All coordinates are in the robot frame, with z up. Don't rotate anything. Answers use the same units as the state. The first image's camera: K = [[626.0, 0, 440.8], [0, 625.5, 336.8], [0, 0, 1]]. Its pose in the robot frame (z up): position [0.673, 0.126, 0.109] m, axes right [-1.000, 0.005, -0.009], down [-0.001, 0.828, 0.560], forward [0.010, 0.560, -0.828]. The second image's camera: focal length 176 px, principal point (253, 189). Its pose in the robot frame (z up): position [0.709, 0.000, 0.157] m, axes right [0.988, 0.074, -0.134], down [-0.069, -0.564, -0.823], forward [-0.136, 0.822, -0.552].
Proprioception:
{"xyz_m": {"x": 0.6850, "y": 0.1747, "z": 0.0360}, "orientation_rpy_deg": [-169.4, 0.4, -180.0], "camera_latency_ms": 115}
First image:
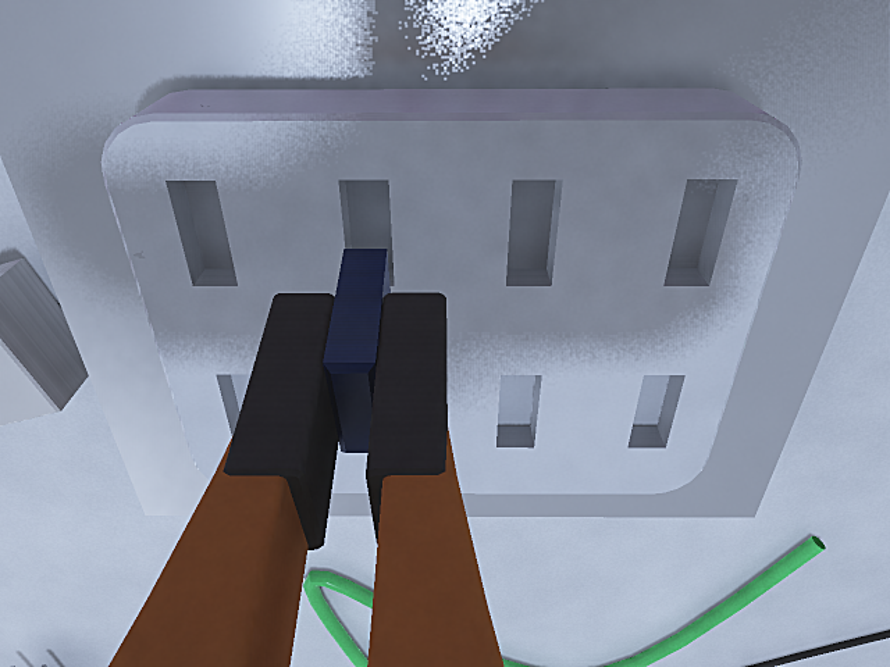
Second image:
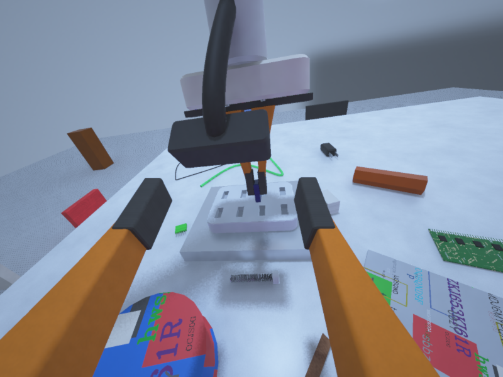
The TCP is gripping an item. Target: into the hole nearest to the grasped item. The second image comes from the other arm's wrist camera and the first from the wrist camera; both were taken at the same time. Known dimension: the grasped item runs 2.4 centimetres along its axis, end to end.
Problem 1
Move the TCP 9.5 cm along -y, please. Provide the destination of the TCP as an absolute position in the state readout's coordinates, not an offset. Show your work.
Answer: Now at {"x": 0.6850, "y": 0.1747, "z": 0.0360}
Move by {"x": 0.0000, "y": -0.0950, "z": 0.0000}
x: 0.6850 + 0.0000 = 0.6850
y: 0.1747 - 0.0950 = 0.0797
z: 0.0360 + 0.0000 = 0.0360
Answer: {"x": 0.6850, "y": 0.0797, "z": 0.0360}
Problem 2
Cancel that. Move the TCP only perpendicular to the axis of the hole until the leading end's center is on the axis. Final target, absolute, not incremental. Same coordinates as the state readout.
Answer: {"x": 0.6871, "y": 0.1729, "z": 0.0360}
